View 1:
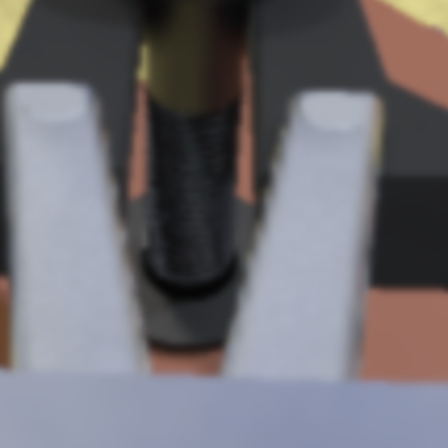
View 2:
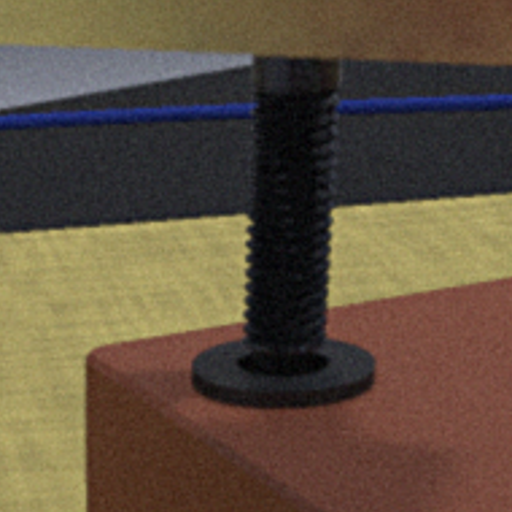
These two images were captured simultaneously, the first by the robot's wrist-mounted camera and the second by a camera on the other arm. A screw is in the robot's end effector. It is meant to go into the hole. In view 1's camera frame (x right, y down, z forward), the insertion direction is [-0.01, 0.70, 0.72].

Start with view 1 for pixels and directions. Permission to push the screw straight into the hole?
Yes. It's lined up and straight, so push it straight in.
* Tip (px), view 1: (189, 248)
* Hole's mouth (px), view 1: (189, 260)
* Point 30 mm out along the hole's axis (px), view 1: (193, 82)
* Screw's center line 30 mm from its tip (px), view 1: (194, 66)
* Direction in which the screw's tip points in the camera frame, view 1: [-0.01, 0.70, 0.72]
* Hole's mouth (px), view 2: (283, 362)
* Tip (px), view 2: (283, 343)
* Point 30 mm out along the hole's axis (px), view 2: (294, 92)
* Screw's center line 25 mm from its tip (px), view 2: (294, 119)
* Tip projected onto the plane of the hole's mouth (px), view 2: (283, 362)
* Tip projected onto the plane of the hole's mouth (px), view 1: (189, 260)
